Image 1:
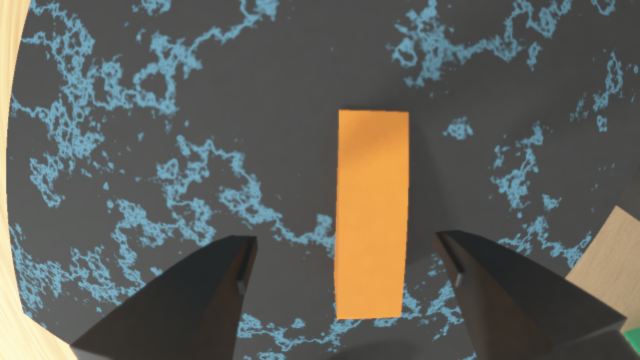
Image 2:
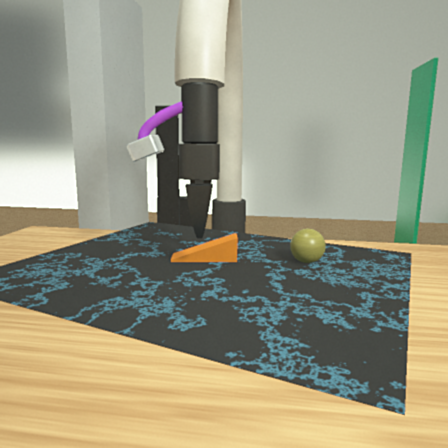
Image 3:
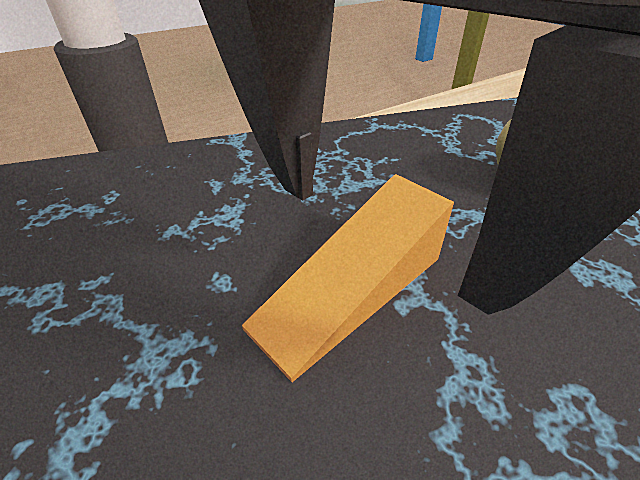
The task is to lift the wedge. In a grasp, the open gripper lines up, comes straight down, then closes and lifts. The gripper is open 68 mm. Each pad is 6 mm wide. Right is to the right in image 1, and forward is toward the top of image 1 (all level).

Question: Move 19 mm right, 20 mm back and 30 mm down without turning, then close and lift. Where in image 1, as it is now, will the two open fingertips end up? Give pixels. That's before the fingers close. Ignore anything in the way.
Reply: (309, 243) and (442, 238)

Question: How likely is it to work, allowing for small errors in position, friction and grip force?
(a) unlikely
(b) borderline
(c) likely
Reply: c

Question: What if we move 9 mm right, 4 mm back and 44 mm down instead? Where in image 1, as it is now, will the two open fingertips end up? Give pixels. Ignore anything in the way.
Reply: (289, 202) and (420, 200)

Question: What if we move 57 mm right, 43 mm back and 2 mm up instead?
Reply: (393, 320) and (518, 303)

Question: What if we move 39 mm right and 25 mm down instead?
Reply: (354, 211) and (489, 206)

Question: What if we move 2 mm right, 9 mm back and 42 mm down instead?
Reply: (276, 211) and (408, 209)

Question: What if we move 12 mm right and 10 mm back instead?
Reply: (290, 263) and (455, 256)

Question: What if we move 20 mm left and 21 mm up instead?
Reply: (191, 272) and (395, 273)
